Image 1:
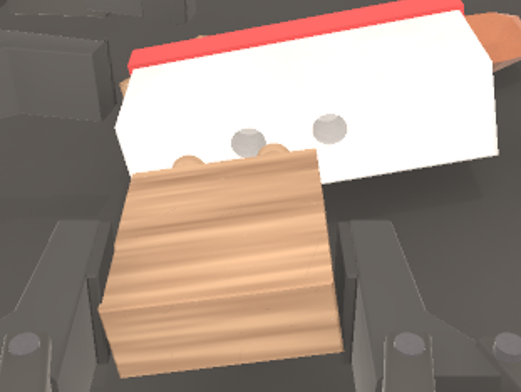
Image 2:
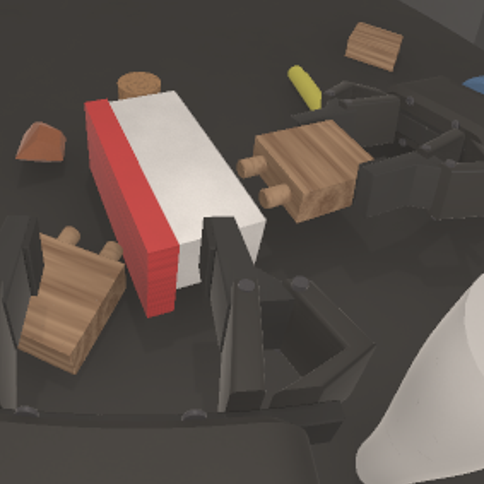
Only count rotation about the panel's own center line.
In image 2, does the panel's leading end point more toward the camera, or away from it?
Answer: Toward

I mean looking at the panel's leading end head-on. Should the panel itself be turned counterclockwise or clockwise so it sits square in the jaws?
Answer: Counterclockwise

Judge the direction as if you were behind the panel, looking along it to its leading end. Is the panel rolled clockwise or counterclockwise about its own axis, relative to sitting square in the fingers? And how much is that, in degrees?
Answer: 9° counterclockwise

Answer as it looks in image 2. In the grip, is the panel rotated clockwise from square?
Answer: Yes
